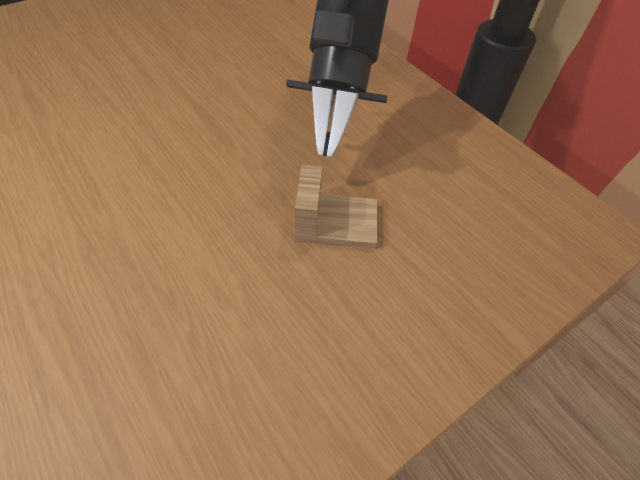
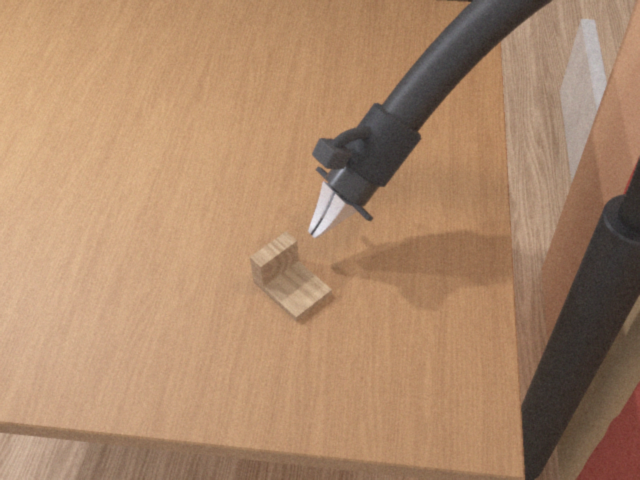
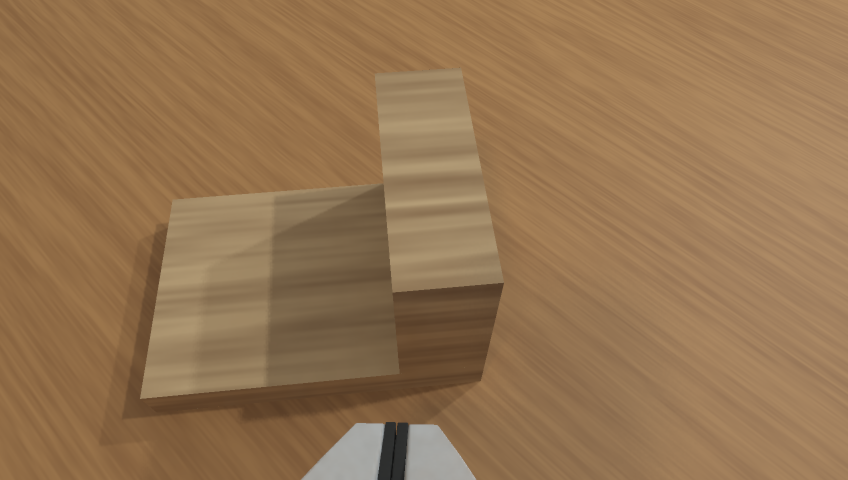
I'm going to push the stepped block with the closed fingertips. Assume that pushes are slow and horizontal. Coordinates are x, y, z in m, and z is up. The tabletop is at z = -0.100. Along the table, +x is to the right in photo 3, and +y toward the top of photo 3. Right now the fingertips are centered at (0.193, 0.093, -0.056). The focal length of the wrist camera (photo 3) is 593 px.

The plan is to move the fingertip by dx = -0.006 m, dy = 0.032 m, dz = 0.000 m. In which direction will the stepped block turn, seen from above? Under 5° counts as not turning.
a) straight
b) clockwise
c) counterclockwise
a

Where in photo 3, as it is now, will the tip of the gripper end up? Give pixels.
(373, 273)

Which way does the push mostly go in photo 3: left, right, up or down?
up
